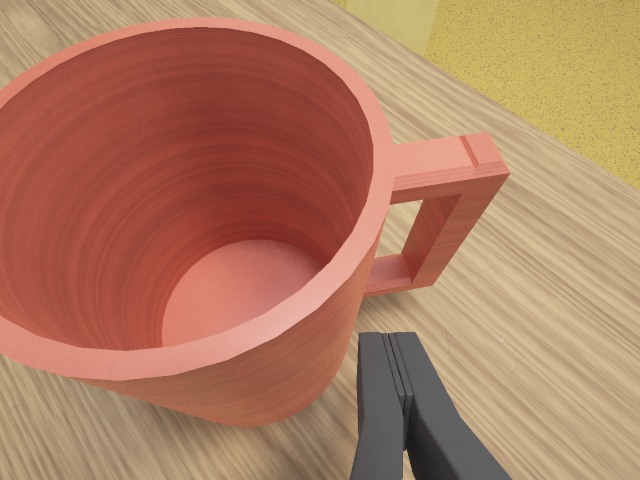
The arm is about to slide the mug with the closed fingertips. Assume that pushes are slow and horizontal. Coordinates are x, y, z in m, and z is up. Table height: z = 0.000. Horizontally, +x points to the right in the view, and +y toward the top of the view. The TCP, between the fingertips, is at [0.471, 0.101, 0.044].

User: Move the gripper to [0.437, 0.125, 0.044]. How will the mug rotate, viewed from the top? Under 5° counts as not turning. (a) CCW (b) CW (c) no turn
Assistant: c

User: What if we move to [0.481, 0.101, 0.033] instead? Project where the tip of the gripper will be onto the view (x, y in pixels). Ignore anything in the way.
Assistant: [414, 366]

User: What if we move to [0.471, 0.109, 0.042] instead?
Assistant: [381, 330]
